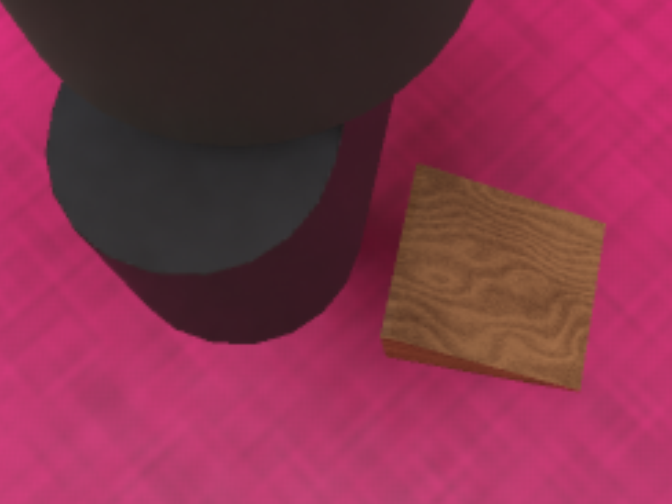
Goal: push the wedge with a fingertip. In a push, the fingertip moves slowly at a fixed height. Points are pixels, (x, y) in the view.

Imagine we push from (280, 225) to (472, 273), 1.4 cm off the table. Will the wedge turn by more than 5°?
No.
